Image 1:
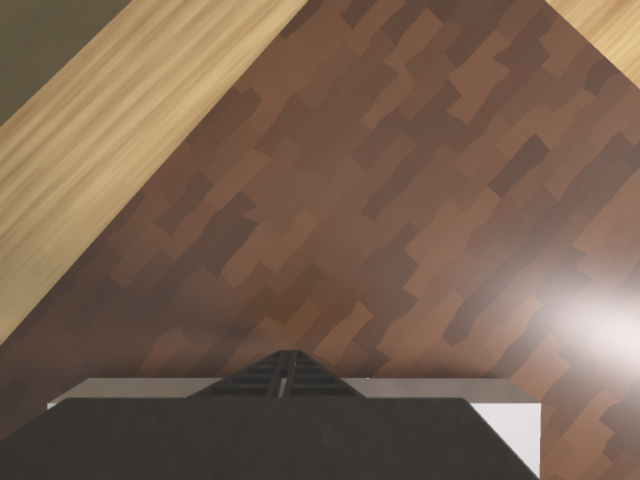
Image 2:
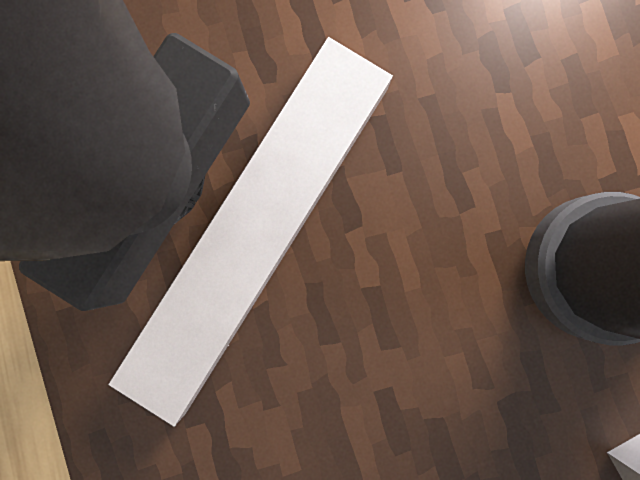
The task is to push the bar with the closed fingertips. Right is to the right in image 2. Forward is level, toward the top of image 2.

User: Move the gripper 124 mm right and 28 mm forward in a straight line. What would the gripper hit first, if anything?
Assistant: The bar
